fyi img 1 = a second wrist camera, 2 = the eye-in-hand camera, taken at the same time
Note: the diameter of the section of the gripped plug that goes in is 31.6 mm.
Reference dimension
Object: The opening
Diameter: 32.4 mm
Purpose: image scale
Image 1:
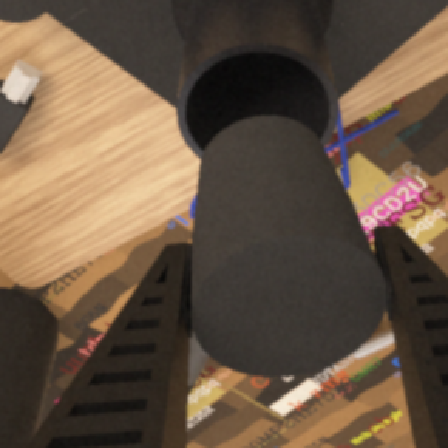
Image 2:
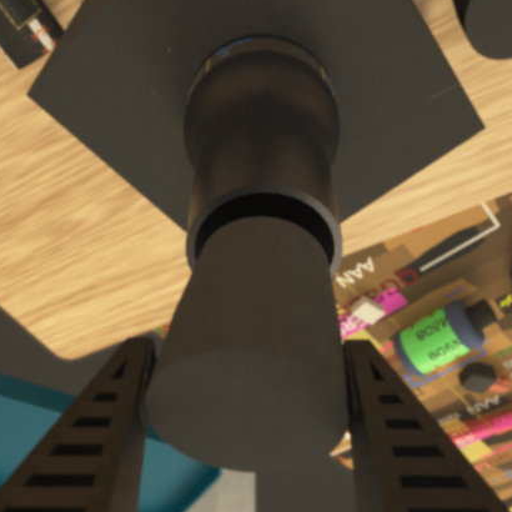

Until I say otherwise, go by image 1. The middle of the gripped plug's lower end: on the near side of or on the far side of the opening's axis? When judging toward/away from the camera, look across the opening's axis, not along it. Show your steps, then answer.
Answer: Image 1: leading end at [263, 169], opening at [257, 114]
Image 2: leading end at [263, 271], opening at [264, 253]
Let g be the gap along the axis, d the offset away from image 1's camera, and s the offset to the right in image 1
s ≈ 0.6 mm
In image 1 it looks 11.6 mm out along the axis: 0.57 g + 0.82 d = 11.6
In image 2 it looks 3.7 mm out along the axis: 0.62 g - 0.78 d - 0.07 s = 3.7
Solving: g = 12.7 mm, d = 5.3 mm
Answer: Far side
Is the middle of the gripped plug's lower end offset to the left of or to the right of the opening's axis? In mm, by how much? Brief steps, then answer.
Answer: Leading end at [263, 169], opening at [257, 114]
Gap along the axis ≈ 12.7 mm
Pushed straight in, it lands at [261, 133]
Its miss has a component of 2.6 px right
Scale that way ≈ 4.46 px/mm
Offset = 2.6 / 4.46 = 0.6 mm
Answer: 0.6 mm right
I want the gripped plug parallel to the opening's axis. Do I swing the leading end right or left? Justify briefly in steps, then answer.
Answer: Leading end at [263, 169]
30 mm back along its center line: [283, 275]
If it were straight, that would be at [268, 277]
The difference has a component of 15.3 px right
At about 5.64 px/mm, that's 15.3 / 5.64 = 2.7 mm
Its rear end leans asin(2.7 / 30) = 5° that way, so its leading end points left
Answer: Right
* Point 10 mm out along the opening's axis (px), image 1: [259, 141]
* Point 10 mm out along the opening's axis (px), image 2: [264, 282]
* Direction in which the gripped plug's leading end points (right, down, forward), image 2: [0.09, -0.73, 0.68]
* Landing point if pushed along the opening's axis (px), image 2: [263, 234]
